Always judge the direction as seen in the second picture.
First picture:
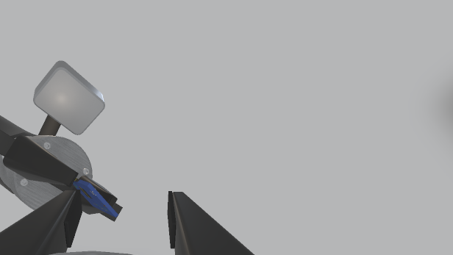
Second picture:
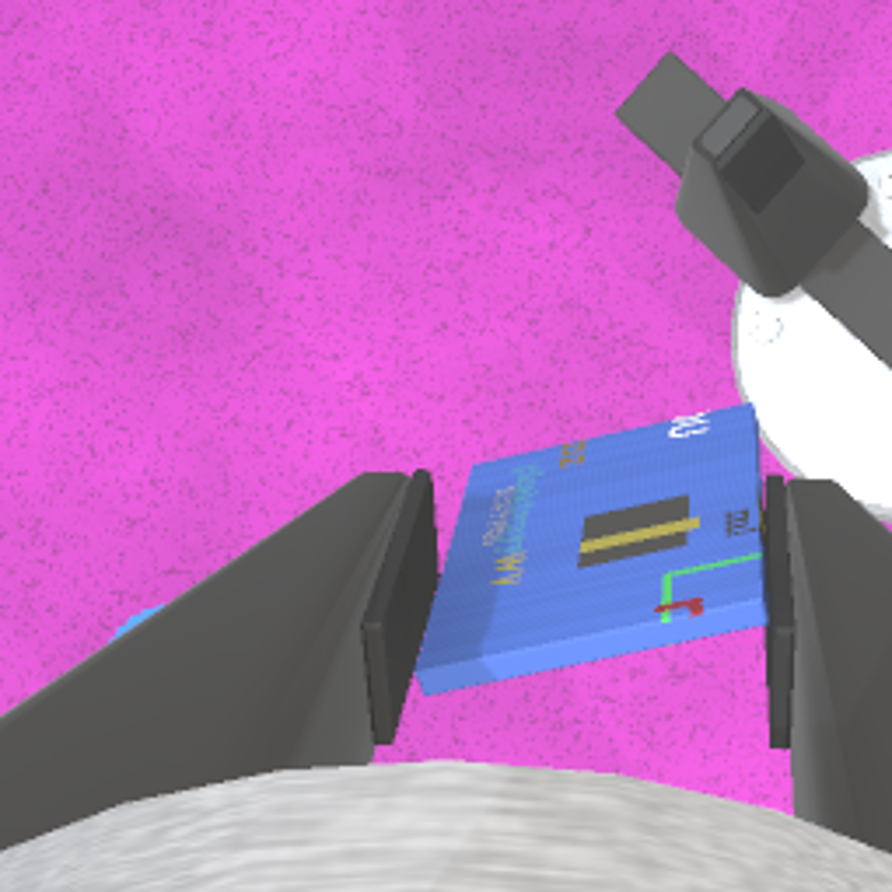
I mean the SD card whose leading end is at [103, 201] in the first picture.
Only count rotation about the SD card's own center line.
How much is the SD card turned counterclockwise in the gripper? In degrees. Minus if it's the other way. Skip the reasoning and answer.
15
